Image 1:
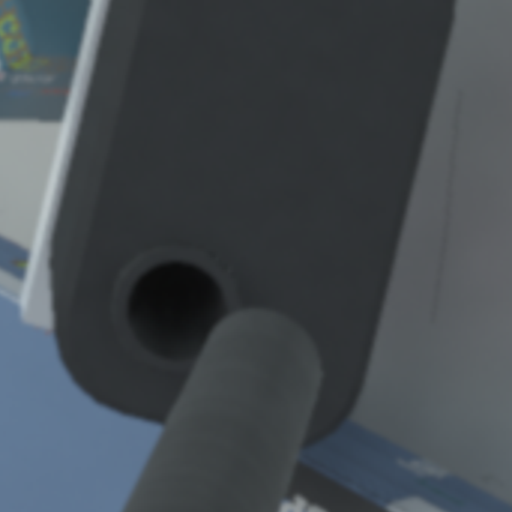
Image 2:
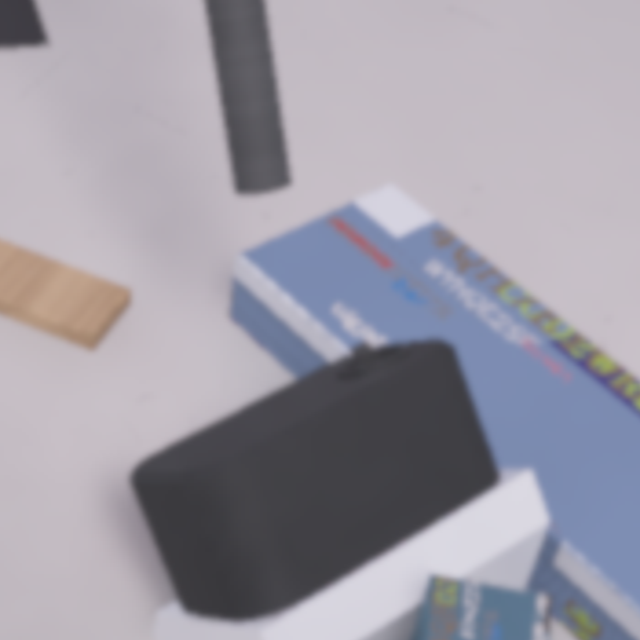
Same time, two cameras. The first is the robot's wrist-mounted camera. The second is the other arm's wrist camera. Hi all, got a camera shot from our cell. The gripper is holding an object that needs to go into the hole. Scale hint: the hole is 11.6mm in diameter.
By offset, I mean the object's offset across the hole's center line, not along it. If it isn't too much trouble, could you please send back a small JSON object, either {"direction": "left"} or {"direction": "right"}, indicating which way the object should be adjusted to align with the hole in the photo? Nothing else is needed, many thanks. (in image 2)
{"direction": "right"}
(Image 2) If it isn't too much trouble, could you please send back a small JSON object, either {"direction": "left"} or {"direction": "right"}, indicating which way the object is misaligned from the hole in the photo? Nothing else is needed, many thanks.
{"direction": "left"}
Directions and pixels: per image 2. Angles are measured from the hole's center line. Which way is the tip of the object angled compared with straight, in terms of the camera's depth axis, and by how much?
Away from the camera, 9.7°
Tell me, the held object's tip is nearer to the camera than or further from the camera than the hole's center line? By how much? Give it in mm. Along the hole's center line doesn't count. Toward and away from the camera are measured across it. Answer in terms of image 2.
nearer, 1.7 mm
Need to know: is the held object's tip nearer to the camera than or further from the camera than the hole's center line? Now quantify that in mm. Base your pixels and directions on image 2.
nearer, 1.7 mm
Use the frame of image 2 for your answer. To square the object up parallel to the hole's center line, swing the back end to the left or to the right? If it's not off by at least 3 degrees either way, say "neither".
left
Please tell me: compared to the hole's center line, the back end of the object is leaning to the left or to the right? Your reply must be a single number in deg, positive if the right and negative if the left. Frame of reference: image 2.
11.8
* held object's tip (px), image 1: (262, 366)
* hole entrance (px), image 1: (176, 310)
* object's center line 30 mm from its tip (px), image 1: (211, 491)
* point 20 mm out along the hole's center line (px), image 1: (193, 370)
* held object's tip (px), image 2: (263, 187)
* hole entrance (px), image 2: (372, 357)
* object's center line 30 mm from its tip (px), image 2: (238, 26)
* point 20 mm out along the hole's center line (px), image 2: (336, 260)
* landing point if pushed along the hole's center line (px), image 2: (333, 373)
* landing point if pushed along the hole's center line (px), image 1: (219, 252)
